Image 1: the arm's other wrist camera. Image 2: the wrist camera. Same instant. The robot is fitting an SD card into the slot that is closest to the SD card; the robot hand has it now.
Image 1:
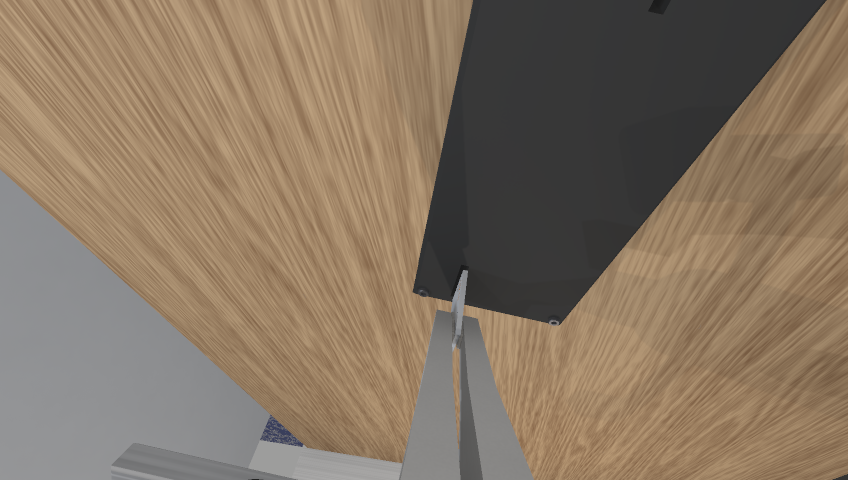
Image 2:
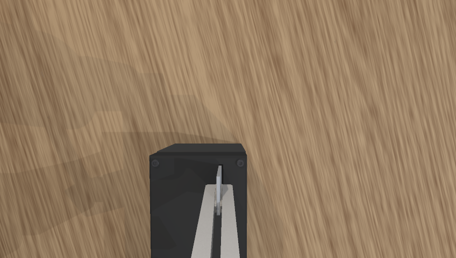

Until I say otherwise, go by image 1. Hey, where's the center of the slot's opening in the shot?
[459, 282]

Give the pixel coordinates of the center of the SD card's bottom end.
[460, 285]

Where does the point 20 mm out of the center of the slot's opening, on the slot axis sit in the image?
[454, 319]

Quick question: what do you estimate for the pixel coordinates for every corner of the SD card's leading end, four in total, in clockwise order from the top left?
[463, 269], [468, 270], [456, 299], [452, 298]

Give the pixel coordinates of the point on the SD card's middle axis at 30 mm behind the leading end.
[452, 344]

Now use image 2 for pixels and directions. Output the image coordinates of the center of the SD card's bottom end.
[220, 180]

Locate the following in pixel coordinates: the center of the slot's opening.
[220, 180]

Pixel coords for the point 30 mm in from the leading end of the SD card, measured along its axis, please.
[218, 194]

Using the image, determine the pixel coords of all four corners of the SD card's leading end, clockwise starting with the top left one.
[218, 165], [221, 165], [221, 196], [218, 196]

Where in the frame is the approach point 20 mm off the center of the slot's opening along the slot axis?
[219, 188]

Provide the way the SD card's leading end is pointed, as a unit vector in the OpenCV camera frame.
[0.00, -0.04, 1.00]

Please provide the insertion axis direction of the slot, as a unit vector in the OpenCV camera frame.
[0.00, -0.04, 1.00]

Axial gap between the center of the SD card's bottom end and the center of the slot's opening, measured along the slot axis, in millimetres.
1.7 mm

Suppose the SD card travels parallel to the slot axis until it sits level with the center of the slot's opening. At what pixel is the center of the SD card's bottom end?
[220, 180]

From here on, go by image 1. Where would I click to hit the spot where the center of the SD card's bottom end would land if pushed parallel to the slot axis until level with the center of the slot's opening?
[460, 282]

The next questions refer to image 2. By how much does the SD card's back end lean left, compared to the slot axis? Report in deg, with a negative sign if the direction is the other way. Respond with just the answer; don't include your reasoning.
0

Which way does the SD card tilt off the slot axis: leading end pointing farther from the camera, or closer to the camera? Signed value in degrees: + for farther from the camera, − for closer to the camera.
0

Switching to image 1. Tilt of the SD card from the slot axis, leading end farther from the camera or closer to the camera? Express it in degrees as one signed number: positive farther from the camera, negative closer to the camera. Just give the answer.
0
